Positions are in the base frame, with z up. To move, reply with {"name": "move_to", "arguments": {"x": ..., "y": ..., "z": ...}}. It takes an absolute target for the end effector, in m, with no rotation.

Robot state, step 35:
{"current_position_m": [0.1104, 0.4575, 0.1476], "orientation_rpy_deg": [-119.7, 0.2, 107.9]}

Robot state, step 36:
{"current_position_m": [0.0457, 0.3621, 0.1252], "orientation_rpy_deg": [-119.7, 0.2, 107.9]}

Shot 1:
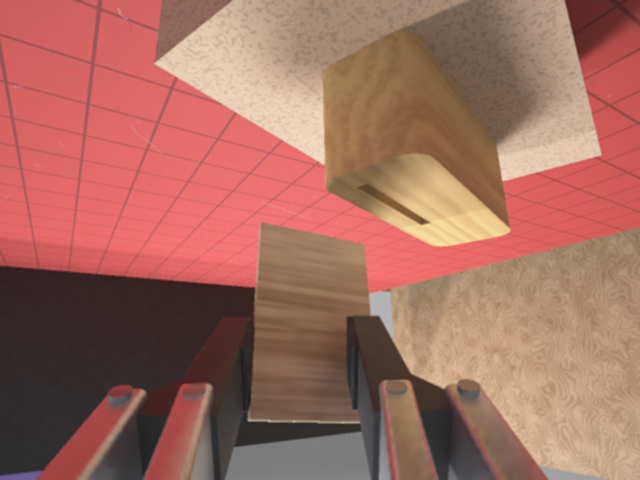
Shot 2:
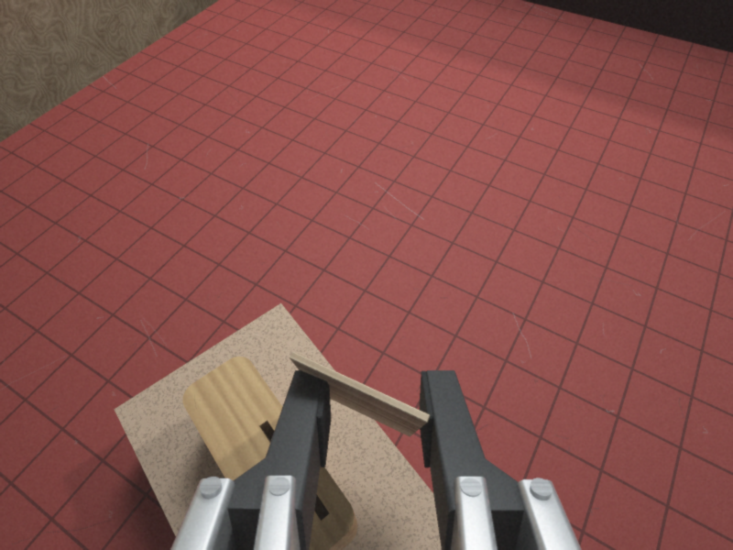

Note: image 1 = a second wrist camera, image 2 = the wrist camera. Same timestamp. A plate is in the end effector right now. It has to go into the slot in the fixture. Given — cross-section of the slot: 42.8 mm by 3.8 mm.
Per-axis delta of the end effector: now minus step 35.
[-0.0647, -0.0954, -0.0224]
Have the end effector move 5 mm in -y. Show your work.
Now at [0.0457, 0.3621, 0.1252]
Move by [0.0000, -0.0050, 0.0000]
x: 0.0457 + 0.0000 = 0.0457
y: 0.3621 - 0.0050 = 0.3571
z: 0.1252 + 0.0000 = 0.1252
Answer: {"name": "move_to", "arguments": {"x": 0.0457, "y": 0.3571, "z": 0.1252}}
